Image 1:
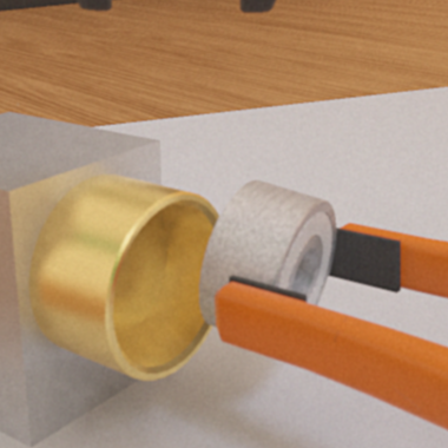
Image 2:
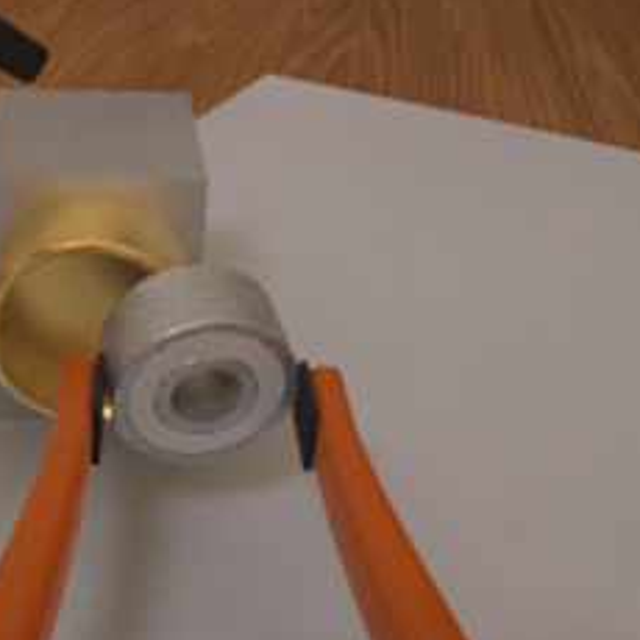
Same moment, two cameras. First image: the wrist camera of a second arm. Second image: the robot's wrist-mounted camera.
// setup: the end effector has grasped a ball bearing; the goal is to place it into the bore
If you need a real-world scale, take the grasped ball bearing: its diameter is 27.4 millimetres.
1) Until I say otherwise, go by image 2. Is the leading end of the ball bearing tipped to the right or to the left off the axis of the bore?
Left
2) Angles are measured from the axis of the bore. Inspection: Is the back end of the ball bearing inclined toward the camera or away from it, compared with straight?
The back end is inclined 9° away from the camera.
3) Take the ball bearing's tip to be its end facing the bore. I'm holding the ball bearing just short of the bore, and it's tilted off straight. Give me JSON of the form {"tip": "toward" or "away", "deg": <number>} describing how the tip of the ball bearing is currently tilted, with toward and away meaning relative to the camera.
{"tip": "toward", "deg": 9}
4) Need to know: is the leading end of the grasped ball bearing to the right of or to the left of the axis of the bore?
Right
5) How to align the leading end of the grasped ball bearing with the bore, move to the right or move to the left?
Left
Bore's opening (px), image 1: [173, 286]
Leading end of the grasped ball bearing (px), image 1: [238, 253]
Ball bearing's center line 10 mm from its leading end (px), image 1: [288, 270]
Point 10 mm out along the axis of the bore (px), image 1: [221, 301]
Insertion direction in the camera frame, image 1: [-0.77, -0.16, 0.61]
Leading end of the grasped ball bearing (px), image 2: [188, 338]
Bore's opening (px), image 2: [89, 338]
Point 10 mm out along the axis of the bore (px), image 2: [88, 373]
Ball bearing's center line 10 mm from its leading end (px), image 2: [202, 382]
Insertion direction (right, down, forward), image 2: [-0.04, -0.38, 0.92]
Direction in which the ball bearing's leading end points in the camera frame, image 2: [-0.17, -0.50, 0.85]
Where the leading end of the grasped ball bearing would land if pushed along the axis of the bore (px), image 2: [187, 329]
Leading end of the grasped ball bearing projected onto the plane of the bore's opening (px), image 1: [226, 250]
